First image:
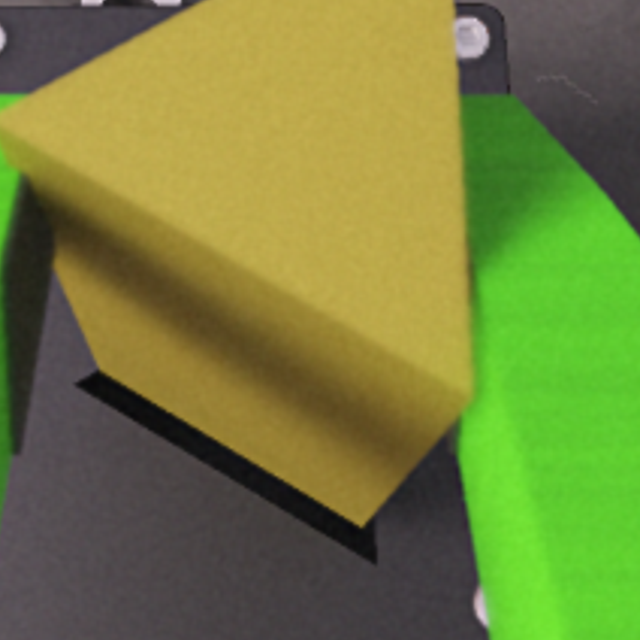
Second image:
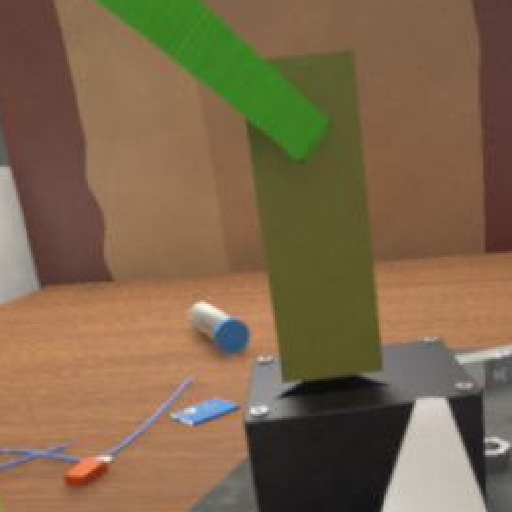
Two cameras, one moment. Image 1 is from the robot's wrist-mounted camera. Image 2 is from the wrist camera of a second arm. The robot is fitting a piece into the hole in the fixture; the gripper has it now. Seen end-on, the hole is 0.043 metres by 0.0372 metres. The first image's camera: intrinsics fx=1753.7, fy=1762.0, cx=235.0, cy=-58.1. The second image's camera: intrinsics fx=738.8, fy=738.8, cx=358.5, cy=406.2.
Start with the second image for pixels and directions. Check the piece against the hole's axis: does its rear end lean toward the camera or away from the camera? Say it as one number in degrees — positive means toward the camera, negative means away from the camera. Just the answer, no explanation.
0
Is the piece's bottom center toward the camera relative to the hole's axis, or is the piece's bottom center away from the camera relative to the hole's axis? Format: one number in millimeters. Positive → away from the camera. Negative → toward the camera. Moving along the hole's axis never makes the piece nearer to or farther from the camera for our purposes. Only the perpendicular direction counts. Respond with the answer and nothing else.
0.1
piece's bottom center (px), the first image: x=271, y=370
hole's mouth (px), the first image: x=271, y=383
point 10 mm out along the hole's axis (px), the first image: x=273, y=370
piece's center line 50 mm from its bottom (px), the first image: x=281, y=286
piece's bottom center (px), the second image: x=331, y=368
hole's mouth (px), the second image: x=330, y=382
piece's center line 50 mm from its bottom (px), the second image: x=315, y=232
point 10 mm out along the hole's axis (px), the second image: x=327, y=356
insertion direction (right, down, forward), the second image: [0.10, 0.94, 0.34]
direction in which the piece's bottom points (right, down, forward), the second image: [0.10, 0.94, 0.34]
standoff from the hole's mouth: 5.3 mm
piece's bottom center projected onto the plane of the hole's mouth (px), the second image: x=333, y=381
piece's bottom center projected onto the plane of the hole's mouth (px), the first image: x=271, y=376
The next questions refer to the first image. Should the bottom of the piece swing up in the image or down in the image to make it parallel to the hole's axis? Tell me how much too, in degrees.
0 deg
